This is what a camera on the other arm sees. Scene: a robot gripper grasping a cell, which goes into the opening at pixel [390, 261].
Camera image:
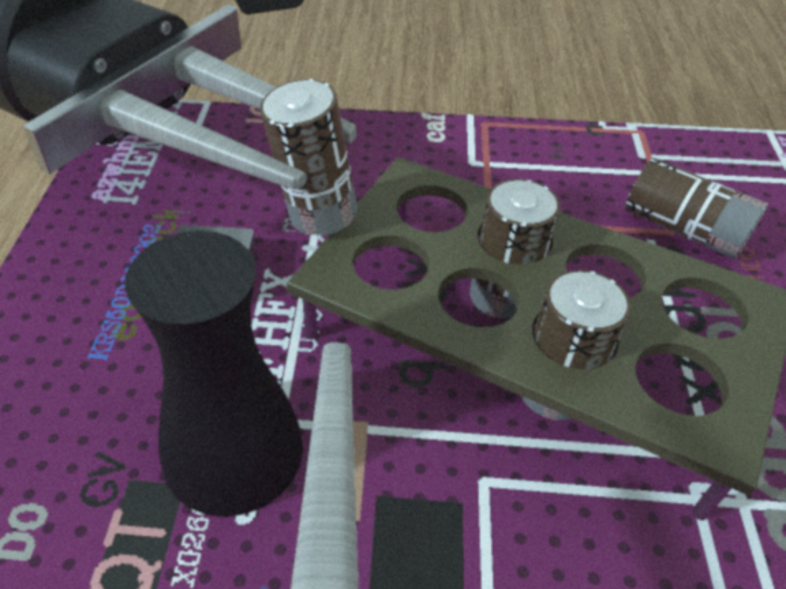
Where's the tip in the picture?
[323, 212]
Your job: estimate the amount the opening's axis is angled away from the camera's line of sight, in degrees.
45°
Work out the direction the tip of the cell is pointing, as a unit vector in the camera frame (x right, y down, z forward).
[0.14, 0.64, 0.76]
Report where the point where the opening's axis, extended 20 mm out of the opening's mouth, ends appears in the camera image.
[393, 220]
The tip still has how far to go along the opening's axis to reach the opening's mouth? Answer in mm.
4 mm
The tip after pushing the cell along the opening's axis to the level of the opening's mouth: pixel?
[324, 220]
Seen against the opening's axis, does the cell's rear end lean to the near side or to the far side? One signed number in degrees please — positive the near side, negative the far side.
2
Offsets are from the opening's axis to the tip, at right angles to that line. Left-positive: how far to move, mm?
-25 mm
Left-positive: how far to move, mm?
-25 mm
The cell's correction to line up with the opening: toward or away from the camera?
Toward
